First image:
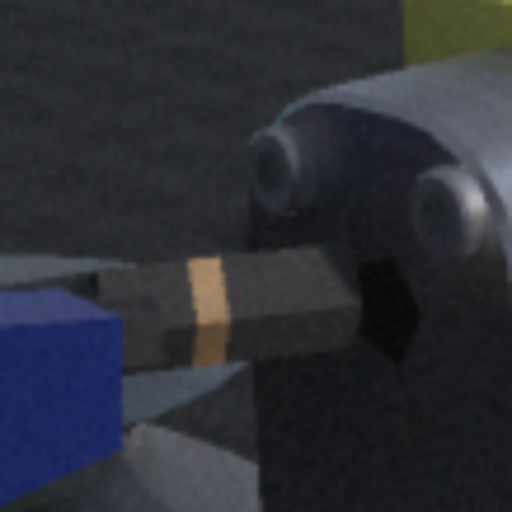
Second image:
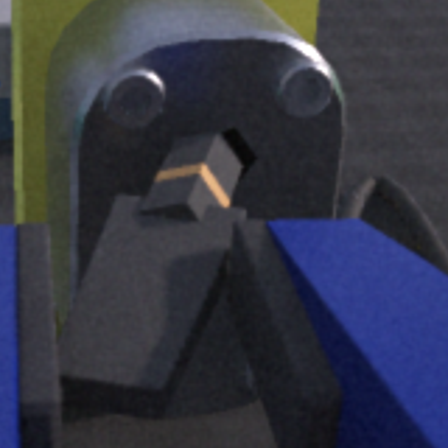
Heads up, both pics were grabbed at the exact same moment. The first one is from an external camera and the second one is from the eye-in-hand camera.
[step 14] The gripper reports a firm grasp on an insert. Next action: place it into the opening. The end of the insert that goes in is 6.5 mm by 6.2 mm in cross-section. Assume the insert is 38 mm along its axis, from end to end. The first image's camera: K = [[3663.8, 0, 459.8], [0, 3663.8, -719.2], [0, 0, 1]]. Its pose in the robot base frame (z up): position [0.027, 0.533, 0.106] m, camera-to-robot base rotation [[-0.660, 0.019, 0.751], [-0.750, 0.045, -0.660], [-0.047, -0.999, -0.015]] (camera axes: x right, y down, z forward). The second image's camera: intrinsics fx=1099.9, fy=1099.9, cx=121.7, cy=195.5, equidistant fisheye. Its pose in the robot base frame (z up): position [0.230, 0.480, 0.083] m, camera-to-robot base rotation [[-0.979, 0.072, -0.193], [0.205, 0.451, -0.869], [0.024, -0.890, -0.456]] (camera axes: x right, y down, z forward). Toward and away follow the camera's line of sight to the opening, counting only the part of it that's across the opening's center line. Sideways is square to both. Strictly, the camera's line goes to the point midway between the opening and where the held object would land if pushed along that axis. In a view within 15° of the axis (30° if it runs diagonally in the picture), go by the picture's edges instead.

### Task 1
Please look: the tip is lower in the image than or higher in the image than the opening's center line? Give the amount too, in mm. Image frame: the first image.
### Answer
1.6 mm higher

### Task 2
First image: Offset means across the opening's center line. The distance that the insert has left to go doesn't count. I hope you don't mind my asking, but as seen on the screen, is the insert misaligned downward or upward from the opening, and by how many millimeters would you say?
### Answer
Upward, 1.6 mm

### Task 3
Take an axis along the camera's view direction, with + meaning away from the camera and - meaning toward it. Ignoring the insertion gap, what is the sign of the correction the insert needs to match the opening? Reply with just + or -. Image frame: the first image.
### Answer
-

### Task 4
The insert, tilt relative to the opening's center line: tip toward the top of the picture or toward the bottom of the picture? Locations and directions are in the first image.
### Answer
down

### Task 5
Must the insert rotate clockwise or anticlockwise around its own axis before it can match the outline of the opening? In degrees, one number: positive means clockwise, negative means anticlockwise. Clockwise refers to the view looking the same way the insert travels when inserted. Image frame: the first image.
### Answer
1

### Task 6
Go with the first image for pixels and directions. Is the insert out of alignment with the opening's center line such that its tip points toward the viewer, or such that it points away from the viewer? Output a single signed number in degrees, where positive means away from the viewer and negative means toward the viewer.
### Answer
-24

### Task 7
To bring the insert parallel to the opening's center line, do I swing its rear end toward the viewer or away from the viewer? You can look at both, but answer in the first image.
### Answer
toward
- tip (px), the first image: (350, 290)
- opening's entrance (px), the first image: (385, 308)
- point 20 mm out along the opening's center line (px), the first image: (122, 387)
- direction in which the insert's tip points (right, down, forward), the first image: [0.96, -0.04, 0.27]
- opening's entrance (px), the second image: (221, 160)
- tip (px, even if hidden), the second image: (207, 157)
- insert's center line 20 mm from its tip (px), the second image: (161, 262)
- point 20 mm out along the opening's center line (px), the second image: (293, 268)
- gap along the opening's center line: 1.2 mm
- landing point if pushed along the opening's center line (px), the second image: (203, 152)
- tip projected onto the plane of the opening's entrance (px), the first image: (365, 285)

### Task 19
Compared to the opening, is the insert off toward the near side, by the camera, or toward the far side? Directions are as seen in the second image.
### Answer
Toward the near side, 1.9 mm.

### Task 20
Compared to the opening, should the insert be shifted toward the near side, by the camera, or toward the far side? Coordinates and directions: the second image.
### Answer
Toward the far side, 1.9 mm.
